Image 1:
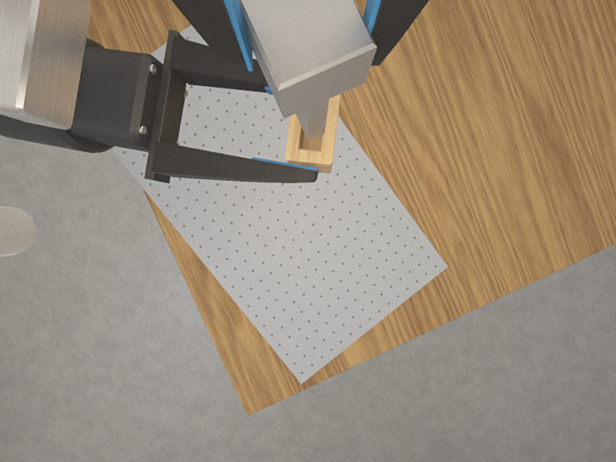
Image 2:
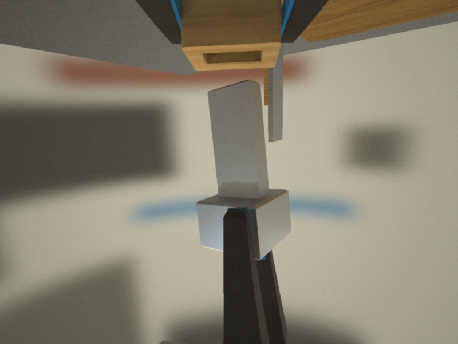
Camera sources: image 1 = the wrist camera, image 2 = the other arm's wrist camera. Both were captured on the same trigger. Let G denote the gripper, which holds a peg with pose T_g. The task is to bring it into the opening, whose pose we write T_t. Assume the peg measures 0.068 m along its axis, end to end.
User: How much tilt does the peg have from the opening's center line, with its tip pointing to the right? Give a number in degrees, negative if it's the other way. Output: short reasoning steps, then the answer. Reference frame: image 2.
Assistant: Tip at (232, 86)
50 mm back along its center line: (244, 202)
If it were straight, that would be at (233, 204)
The difference has a component of 10.2 px to the right
At about 2.27 px/mm, that's 10.2 / 2.27 = 4.5 mm
Its rear end leans asin(4.5 / 50) = 5° that way, so its tip points to the left
Answer: -5
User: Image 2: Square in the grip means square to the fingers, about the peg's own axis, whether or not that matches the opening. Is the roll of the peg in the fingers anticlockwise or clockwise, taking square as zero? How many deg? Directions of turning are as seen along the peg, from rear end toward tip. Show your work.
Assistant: Across its tip, its midline runs from (215, 91) to (253, 80)
Square in the fingers, that would run from (210, 90) to (256, 82)
So it's rolled about 23° anticlockwise
Answer: 23° anticlockwise
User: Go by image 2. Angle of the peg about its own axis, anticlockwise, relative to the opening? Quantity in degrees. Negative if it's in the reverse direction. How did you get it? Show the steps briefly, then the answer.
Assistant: Across its tip, its midline runs from (215, 91) to (253, 80)
Matched to the opening, that would run from (209, 89) to (256, 83)
So it's rolled about 31° anticlockwise
Answer: 31
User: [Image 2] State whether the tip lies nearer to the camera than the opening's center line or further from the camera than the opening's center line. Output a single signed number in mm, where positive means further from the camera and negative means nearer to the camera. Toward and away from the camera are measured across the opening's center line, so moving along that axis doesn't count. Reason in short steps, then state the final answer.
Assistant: Image 2: tip at (232, 86), opening at (232, 58)
Image 1: tip at (307, 118), opening at (312, 126)
Let g be the gap along the axis, d the offset away from image 2's camera, and s the offset to the right in image 2
s ≈ 0.0 mm
In image 2 it looks 10.6 mm out along the axis: 0.93 g + 0.37 d = 10.6
In image 1 it looks -1.8 mm across the axis (right is positive): 0.94 d + 0.35 s = -1.8
Solving: g = 12.2 mm, d = -1.9 mm
Answer: -1.9
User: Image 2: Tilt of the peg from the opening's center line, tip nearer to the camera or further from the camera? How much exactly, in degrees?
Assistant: 2° nearer
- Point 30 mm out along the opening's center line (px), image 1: (309, 105)
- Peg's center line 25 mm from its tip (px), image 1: (306, 93)
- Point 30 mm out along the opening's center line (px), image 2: (233, 130)
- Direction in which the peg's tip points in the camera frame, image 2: [-0.10, -0.99, -0.11]
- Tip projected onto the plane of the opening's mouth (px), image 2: (232, 56)
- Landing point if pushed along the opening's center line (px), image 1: (308, 126)
